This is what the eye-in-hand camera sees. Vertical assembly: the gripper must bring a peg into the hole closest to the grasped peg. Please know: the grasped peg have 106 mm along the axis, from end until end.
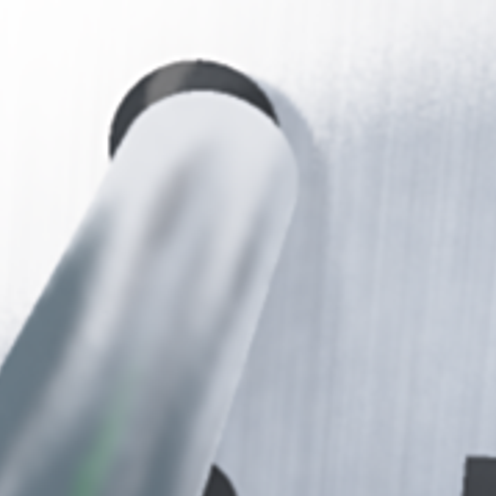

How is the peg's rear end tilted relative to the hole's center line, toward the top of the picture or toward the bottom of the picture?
Down

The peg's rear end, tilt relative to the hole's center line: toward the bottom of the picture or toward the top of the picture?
Down

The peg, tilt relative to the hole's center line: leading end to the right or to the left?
Right

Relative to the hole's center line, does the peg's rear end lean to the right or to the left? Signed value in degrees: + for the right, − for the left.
-14
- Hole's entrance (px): [194, 144]
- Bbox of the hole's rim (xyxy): [108, 59, 281, 228]
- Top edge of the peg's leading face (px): [208, 102]
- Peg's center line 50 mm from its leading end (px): [107, 411]
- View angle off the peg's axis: 26°
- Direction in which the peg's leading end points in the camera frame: [0.21, -0.37, 0.91]
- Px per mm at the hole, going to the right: 8.8
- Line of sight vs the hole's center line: 12°
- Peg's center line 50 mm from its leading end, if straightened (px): [252, 300]
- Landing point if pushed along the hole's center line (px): [203, 144]
